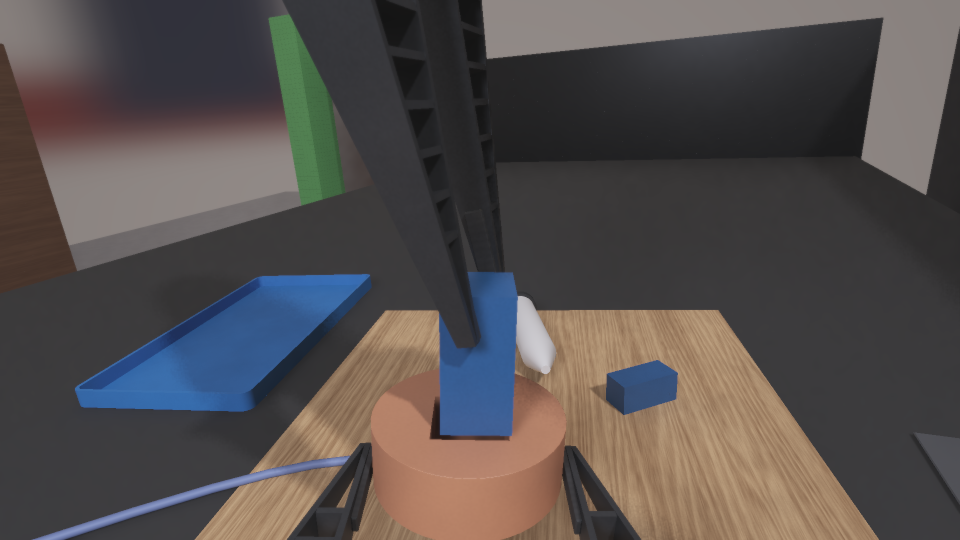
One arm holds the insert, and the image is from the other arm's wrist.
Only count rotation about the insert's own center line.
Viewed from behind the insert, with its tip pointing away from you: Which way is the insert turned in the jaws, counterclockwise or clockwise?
counterclockwise
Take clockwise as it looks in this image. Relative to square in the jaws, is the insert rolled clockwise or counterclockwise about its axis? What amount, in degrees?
counterclockwise, 17 deg
